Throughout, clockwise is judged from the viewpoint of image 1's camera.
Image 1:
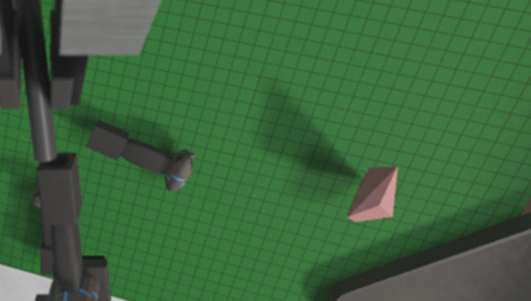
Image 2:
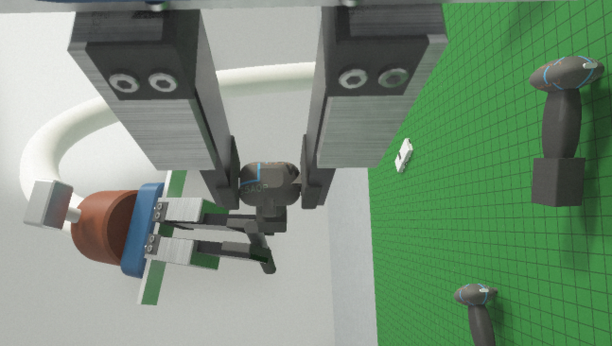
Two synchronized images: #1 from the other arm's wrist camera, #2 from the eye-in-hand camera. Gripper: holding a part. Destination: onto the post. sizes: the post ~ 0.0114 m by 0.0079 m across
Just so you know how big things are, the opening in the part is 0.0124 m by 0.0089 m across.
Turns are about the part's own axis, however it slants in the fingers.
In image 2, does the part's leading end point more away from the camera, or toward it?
away
